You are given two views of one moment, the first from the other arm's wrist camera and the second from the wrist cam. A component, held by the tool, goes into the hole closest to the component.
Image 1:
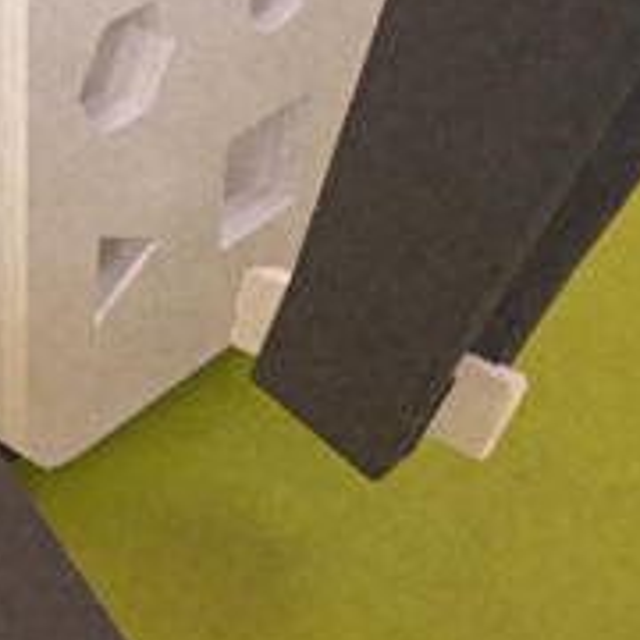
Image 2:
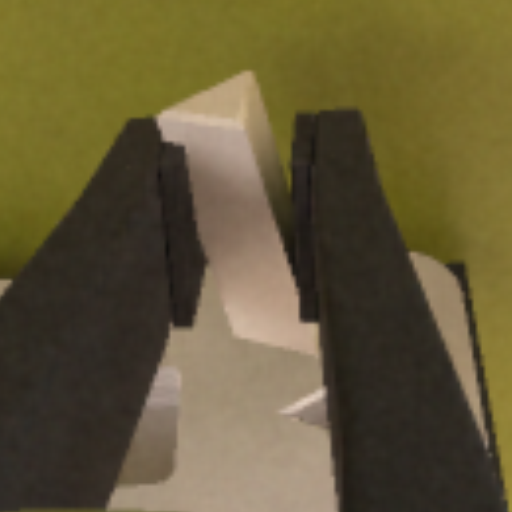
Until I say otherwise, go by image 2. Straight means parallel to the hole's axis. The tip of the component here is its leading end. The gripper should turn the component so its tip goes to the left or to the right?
So the tip goes to the left.
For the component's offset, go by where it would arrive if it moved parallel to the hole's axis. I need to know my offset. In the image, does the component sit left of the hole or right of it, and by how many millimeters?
Left of it, 6 mm
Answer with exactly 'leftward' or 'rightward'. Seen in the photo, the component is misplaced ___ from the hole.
leftward
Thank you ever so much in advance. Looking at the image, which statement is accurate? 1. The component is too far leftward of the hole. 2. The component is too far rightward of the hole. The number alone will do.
1
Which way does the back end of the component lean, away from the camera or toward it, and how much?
Away from the camera, 5 degrees.
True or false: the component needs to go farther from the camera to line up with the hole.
True
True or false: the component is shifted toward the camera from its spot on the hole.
True
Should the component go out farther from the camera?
Yes
